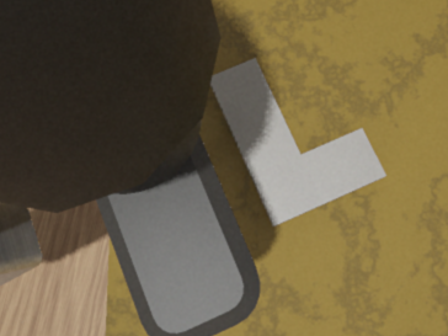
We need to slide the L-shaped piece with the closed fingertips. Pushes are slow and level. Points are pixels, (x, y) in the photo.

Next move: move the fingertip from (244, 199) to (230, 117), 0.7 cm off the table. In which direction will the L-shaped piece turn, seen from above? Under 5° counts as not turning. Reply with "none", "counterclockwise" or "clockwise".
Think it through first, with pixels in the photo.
In the photo, it goes mostly up.
The center of mass is at (286, 148).
The push's line passes left of the center of mass.
Pushing up, left of the center of mass, turns it clockwise.
Answer: clockwise
